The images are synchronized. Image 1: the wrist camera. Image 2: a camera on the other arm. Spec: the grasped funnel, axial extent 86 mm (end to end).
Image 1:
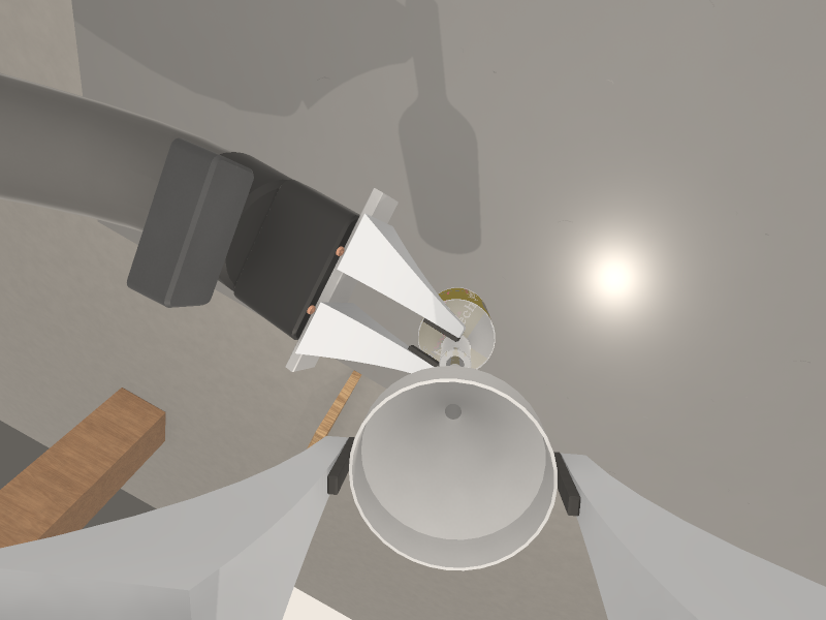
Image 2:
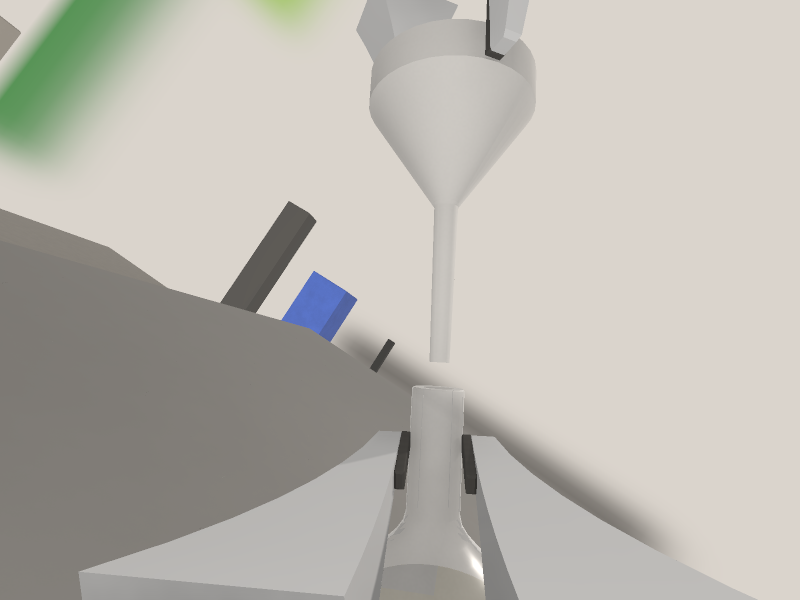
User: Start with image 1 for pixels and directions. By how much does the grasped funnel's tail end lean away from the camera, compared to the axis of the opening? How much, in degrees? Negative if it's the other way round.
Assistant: 0

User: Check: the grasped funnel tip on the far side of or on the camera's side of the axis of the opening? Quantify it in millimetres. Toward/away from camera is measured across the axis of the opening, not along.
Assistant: 0.0 mm

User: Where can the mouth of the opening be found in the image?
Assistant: (455, 365)

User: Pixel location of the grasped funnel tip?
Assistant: (454, 369)

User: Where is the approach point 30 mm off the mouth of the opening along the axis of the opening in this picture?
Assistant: (454, 387)

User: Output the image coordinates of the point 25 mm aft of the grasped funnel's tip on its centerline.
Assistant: (454, 389)

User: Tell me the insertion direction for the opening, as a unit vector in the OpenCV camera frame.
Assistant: [0.11, -0.17, 0.98]

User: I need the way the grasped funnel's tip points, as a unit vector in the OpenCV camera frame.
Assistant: [0.11, -0.17, 0.98]

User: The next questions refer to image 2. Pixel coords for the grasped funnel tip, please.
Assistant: (439, 362)

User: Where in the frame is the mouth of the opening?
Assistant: (438, 387)

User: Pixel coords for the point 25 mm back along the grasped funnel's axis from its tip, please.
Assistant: (443, 275)

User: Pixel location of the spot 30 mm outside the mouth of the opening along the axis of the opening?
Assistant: (442, 282)

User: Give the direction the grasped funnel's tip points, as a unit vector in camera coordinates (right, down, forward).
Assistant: [-0.06, 0.99, -0.13]

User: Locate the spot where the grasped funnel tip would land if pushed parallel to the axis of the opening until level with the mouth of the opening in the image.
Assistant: (438, 387)

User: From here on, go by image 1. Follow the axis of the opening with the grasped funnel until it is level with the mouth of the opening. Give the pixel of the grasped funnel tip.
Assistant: (455, 365)
